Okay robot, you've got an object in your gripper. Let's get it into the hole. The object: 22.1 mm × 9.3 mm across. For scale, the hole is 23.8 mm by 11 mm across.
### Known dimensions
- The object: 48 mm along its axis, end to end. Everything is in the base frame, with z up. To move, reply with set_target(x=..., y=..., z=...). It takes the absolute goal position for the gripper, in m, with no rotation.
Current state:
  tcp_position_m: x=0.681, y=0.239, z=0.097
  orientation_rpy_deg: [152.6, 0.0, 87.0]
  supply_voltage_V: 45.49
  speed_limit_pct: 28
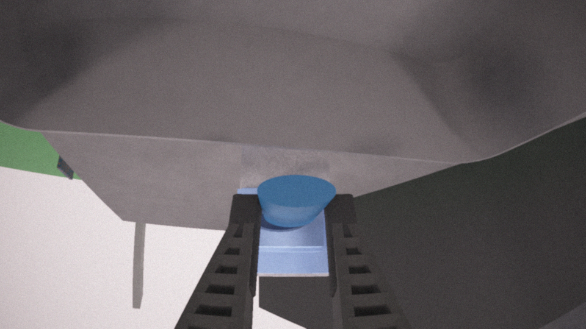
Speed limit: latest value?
28%
